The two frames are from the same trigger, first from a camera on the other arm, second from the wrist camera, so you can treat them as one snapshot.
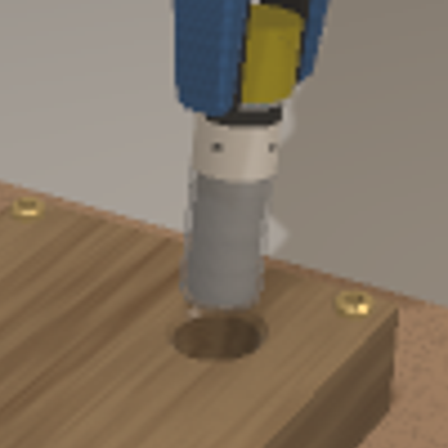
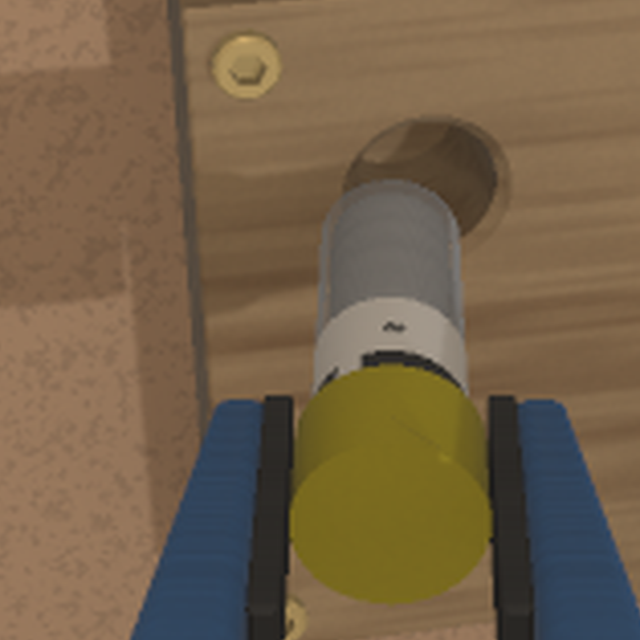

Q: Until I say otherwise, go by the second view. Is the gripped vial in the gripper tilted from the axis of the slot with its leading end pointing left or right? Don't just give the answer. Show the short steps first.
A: Leading end at x=390, y=234
30 mm back along its center line: x=390, y=418
If it were straight, that would be at x=454, y=416
The difference has a component of 60.9 px left
At about 12.07 px/mm, that's 60.9 / 12.07 = 5.0 mm
Its back end leans asin(5.0 / 30) = 10° that way, so its leading end points right
Final answer: Right
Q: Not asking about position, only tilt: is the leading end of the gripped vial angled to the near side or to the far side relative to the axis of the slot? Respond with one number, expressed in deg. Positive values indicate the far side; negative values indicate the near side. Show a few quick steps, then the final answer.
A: Leading end at x=390, y=234
30 mm back along its center line: x=390, y=418
If it were straight, that would be at x=454, y=416
The difference has a component of 17.0 px to the near side
At about 9.68 px/mm, that's 17.0 / 9.68 = 1.8 mm
Its back end leans asin(1.8 / 30) = 3° that way, so its leading end points to the far side
Final answer: 3
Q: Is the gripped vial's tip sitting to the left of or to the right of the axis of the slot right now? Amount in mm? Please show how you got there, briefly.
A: Leading end at x=390, y=234, slot at x=427, y=193
Gap along the axis ≈ 3.5 mm
Pushed straight in, it lands at x=383, y=216
Its miss has a component of 48.7 px left
Scale that way ≈ 10.4 px/mm
Offset = 48.7 / 10.4 = 4.7 mm
Final answer: 4.7 mm left
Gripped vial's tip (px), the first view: x=219, y=297
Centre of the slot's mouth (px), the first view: x=216, y=332
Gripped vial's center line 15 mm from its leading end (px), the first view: x=228, y=208
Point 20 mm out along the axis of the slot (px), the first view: x=216, y=220
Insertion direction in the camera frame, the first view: [0.05, 0.75, 0.66]
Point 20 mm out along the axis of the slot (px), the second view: x=471, y=303
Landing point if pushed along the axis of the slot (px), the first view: x=219, y=316
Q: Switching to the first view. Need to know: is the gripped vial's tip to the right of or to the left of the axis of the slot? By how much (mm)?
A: 0.4 mm right
